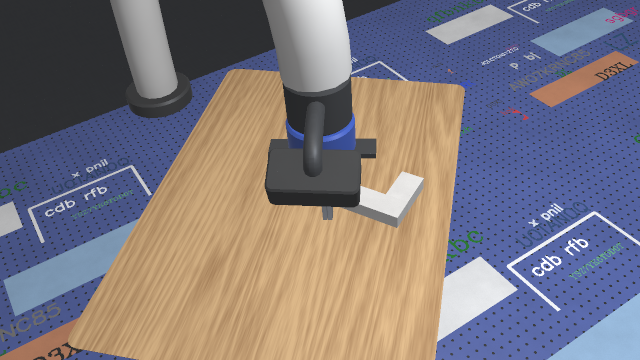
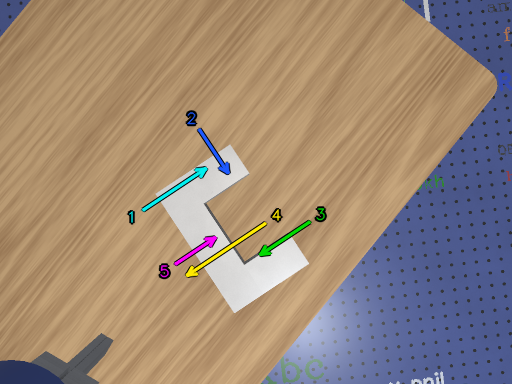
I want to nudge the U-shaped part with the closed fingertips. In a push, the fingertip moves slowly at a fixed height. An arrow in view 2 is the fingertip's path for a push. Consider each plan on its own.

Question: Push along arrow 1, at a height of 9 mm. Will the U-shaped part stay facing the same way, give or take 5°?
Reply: No.

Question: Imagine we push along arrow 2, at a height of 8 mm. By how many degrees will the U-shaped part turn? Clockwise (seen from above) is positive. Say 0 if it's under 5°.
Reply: 8
